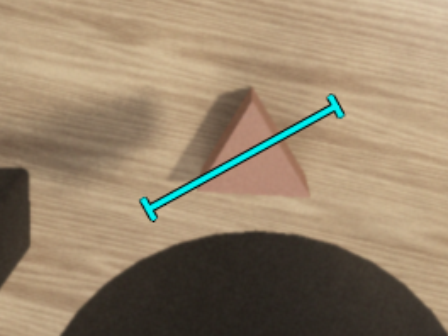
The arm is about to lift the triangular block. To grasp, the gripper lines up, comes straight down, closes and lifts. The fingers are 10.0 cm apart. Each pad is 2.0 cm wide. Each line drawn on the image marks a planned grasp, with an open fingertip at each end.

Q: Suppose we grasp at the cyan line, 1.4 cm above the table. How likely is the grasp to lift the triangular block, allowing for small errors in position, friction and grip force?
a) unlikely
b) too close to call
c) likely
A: c
